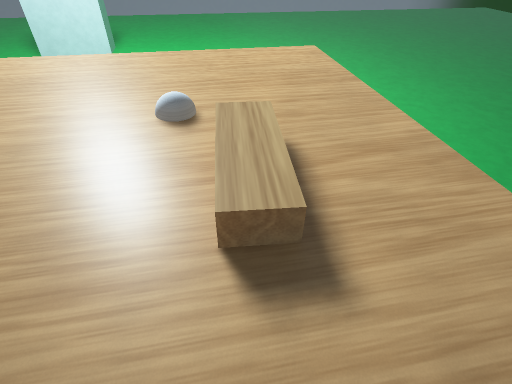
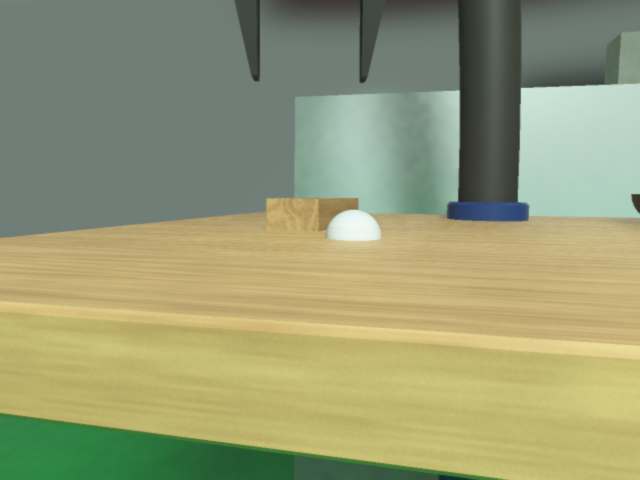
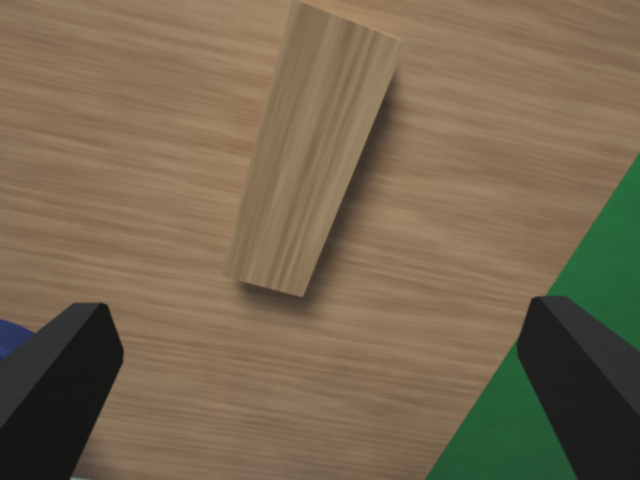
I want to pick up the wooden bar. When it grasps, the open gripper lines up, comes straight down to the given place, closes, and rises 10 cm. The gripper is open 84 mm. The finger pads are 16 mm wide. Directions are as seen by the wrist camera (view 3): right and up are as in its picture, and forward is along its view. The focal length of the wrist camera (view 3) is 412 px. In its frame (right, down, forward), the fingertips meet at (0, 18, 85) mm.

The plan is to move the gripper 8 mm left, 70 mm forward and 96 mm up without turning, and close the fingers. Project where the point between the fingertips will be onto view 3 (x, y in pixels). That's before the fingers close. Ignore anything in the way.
(298, 31)

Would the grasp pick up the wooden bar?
Yes.
